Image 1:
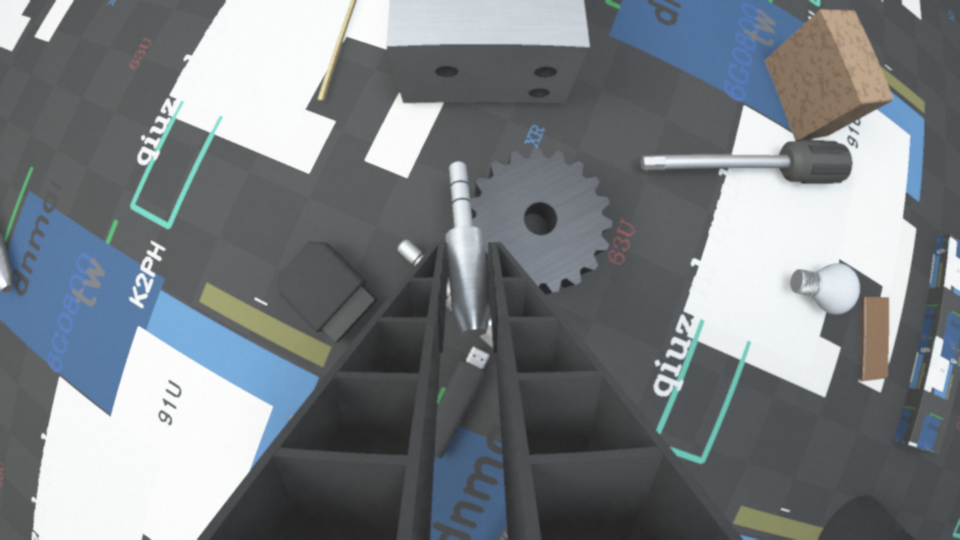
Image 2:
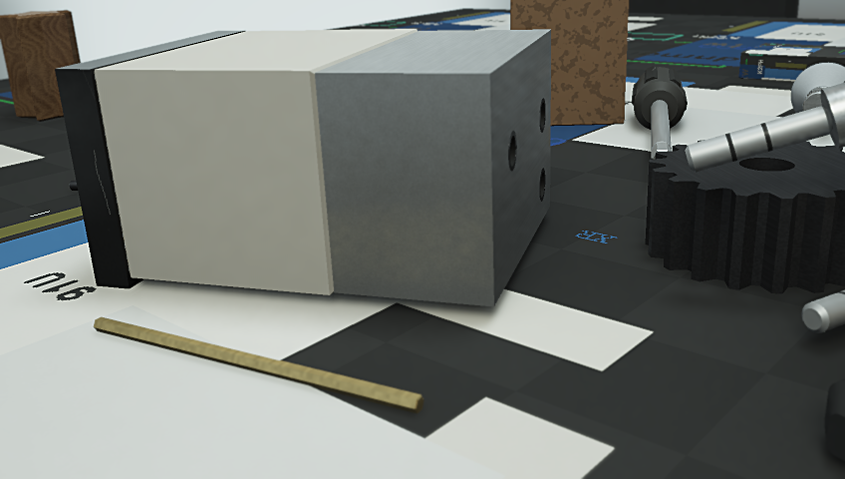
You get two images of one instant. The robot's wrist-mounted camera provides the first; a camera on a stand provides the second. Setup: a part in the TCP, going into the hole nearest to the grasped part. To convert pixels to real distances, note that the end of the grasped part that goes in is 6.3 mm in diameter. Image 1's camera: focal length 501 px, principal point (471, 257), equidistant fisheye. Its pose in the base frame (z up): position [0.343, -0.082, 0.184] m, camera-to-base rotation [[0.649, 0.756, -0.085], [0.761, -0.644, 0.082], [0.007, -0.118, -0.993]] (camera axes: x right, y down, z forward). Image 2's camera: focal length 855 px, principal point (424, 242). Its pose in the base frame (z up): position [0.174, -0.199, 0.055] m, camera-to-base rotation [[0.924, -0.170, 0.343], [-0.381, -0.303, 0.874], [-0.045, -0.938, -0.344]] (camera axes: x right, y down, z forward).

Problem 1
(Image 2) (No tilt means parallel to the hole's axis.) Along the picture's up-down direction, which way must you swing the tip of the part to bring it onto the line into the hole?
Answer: Upward

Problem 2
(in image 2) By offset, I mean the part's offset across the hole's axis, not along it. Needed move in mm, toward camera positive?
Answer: 5 mm

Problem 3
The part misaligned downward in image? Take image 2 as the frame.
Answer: Yes

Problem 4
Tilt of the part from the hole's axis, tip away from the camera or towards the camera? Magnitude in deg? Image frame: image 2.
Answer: 0°

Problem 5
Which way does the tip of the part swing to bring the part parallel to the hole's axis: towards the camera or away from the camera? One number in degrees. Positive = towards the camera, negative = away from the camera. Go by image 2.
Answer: 0

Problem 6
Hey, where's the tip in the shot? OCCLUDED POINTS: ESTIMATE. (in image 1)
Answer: (457, 165)

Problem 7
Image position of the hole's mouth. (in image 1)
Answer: (446, 71)

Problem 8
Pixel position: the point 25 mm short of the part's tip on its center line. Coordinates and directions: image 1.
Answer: (463, 222)

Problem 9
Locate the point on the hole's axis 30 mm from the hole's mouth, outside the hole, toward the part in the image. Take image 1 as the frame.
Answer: (446, 141)

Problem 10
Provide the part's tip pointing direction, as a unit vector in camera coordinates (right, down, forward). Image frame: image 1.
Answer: [-0.09, -0.90, 0.42]

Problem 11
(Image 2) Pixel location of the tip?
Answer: (687, 159)

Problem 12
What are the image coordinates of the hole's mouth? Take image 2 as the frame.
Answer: (512, 150)

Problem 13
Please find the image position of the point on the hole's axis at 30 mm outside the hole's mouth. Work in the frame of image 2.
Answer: (645, 155)

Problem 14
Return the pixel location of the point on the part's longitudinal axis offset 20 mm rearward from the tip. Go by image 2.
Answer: (780, 133)

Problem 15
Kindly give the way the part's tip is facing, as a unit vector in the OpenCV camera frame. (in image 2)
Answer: [-0.91, 0.26, 0.32]

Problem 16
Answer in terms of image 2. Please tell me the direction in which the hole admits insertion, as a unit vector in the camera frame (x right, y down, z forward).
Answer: [-0.95, -0.06, 0.30]

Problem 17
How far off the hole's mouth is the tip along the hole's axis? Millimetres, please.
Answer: 39 mm

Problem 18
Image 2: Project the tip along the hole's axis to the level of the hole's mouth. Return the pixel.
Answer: (516, 154)

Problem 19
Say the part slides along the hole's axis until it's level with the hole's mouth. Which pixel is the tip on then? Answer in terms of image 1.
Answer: (457, 73)
